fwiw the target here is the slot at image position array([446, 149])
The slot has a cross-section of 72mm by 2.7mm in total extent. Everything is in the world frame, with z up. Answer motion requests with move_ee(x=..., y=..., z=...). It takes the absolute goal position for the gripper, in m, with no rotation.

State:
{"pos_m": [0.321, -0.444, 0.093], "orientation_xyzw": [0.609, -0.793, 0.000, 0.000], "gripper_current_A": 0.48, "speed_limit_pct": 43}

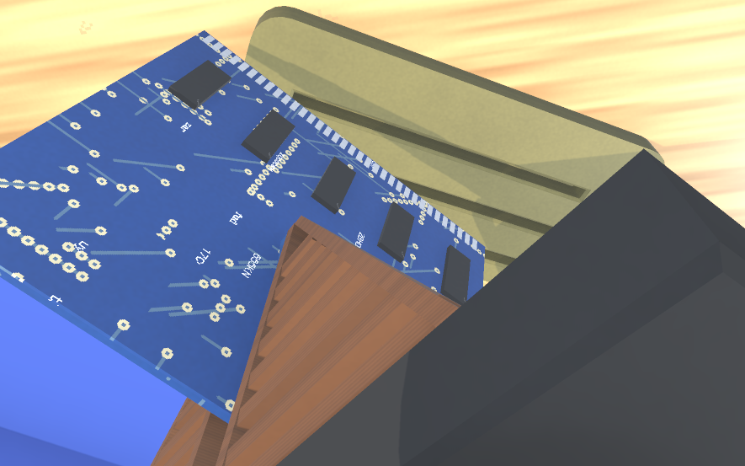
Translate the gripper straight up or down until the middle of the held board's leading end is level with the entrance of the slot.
move_ee(x=0.321, y=-0.444, z=0.082)
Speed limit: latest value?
43%
